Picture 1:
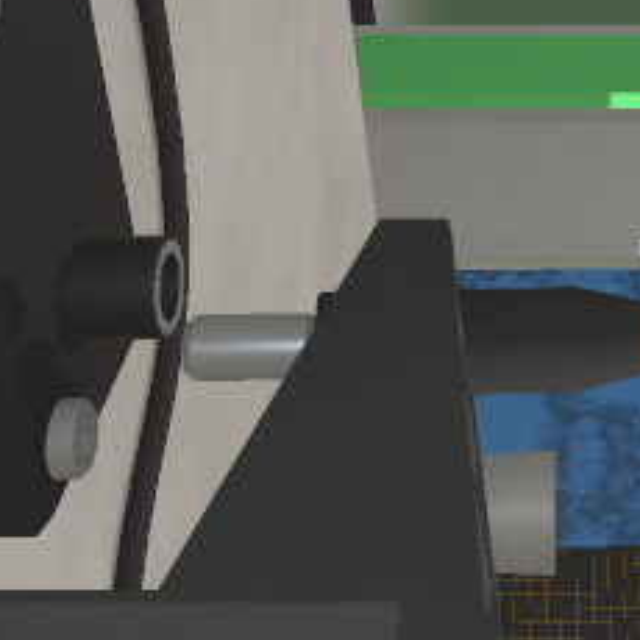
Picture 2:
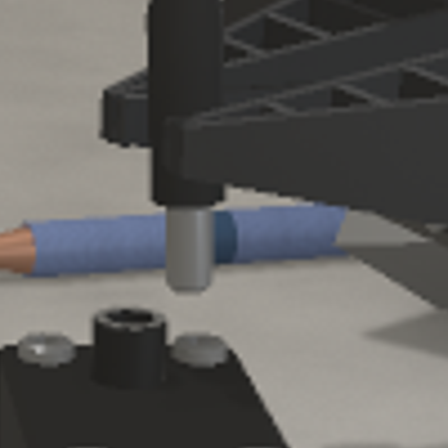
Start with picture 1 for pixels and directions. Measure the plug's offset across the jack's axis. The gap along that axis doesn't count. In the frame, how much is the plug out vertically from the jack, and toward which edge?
5 mm, toward the bottom edge

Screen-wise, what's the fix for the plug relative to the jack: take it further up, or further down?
Take it further up on the screen.

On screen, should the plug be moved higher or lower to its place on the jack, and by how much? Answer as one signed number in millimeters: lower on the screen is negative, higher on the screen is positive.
+5 mm

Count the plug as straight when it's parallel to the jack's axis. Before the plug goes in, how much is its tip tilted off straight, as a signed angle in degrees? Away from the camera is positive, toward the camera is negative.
-4°

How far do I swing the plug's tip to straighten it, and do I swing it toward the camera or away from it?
4°, away from the camera

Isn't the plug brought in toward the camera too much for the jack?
Yes

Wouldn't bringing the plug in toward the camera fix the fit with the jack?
No
